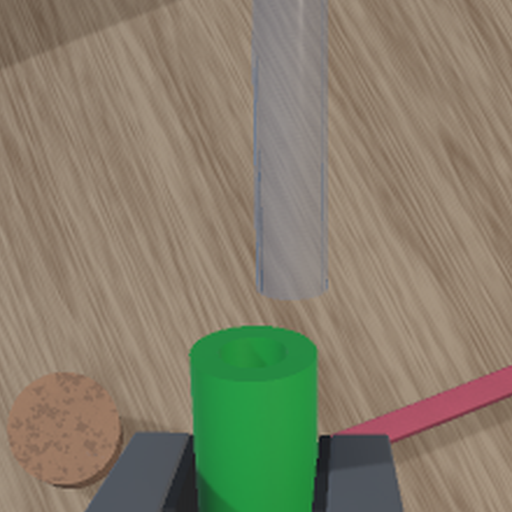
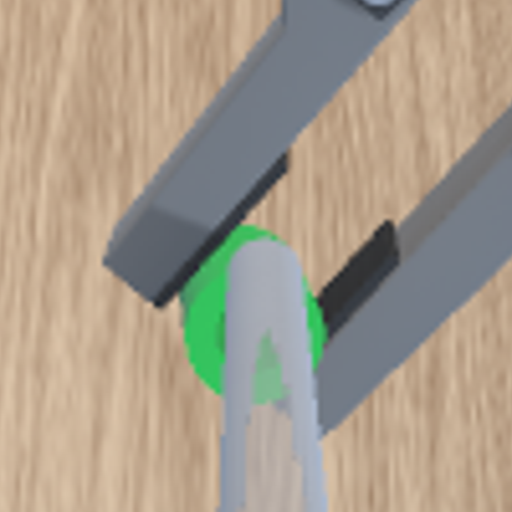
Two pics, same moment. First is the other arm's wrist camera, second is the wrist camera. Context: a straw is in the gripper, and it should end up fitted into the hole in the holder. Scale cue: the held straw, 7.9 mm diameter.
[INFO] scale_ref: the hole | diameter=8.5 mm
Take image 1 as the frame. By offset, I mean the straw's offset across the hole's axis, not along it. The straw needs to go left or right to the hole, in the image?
Left

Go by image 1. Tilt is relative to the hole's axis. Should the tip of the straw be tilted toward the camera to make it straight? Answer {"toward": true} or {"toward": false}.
{"toward": false}

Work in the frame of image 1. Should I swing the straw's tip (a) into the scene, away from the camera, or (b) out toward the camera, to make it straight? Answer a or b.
a

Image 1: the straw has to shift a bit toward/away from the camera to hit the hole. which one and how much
away, 7.3 mm

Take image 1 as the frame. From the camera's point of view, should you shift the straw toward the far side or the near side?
The far side
